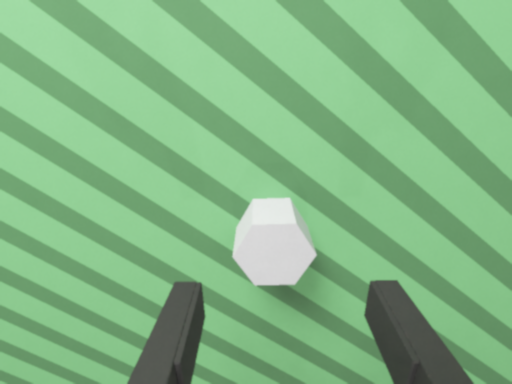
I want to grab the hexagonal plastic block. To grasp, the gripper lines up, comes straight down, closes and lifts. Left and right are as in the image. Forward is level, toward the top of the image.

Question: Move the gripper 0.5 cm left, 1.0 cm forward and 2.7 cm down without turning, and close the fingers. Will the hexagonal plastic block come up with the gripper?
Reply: Yes
